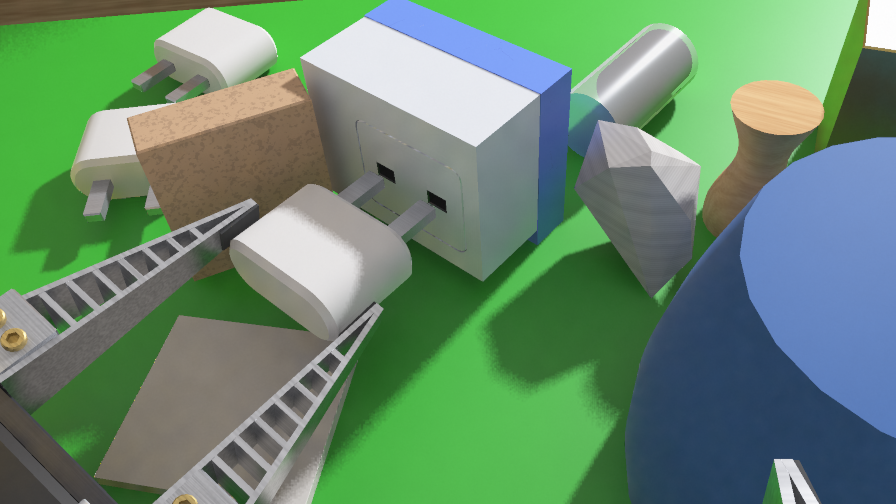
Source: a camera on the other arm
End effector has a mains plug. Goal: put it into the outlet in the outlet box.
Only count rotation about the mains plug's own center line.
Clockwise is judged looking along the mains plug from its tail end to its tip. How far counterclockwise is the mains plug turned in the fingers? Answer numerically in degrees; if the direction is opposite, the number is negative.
17
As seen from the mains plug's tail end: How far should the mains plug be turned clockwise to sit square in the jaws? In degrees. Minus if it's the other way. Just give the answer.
17
